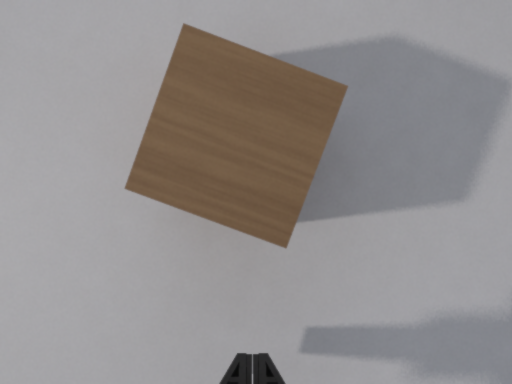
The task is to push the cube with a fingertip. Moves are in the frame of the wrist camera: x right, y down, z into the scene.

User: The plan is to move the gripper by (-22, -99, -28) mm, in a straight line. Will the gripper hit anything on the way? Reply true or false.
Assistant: true

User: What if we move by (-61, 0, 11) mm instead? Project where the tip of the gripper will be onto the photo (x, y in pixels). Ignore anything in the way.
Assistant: (90, 353)

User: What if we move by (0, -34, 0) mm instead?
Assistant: (252, 269)
